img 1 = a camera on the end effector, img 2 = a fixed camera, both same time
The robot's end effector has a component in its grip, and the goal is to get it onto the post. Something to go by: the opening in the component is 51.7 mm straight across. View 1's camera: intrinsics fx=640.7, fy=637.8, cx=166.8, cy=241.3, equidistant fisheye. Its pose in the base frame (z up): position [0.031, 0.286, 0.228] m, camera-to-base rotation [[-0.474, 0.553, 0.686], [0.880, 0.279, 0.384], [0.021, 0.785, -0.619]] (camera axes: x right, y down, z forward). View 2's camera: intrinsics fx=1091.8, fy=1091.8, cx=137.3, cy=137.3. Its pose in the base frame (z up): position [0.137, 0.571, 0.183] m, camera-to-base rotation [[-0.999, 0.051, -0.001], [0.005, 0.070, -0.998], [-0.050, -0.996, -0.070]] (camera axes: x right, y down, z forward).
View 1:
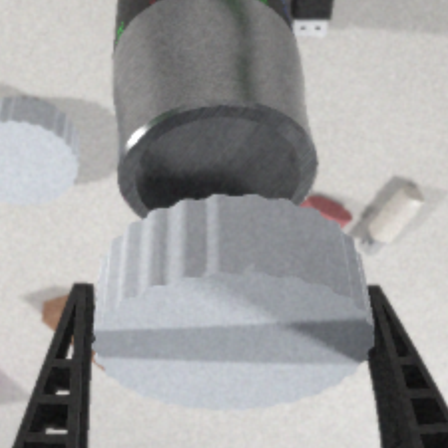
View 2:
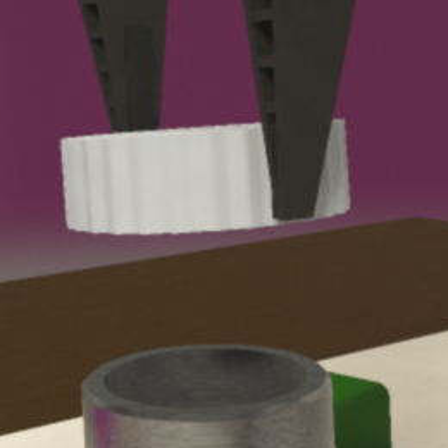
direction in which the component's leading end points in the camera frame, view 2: [0.07, 1.00, 0.02]
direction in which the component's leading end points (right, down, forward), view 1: [0.03, -0.78, 0.62]
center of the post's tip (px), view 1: [218, 180]
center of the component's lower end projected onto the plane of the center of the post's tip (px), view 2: [214, 374]
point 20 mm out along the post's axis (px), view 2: [200, 278]
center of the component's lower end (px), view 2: [207, 215]
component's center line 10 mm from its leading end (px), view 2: [203, 166]
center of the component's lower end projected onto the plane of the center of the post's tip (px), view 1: [220, 174]
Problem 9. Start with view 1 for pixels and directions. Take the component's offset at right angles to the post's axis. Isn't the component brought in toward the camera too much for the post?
Yes
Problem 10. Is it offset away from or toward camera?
Toward
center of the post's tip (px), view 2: [205, 375]
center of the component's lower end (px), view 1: [231, 283]
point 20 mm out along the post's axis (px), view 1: [224, 243]
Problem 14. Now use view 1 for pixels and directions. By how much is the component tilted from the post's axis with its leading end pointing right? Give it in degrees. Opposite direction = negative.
3
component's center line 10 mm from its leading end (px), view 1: [232, 323]
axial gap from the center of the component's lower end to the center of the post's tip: 32.5 mm
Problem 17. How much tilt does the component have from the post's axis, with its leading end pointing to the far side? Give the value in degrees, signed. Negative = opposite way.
1
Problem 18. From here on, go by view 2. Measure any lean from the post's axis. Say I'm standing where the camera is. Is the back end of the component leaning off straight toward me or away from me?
Away
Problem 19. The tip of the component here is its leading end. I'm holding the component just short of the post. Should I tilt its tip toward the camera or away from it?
Away from the camera.
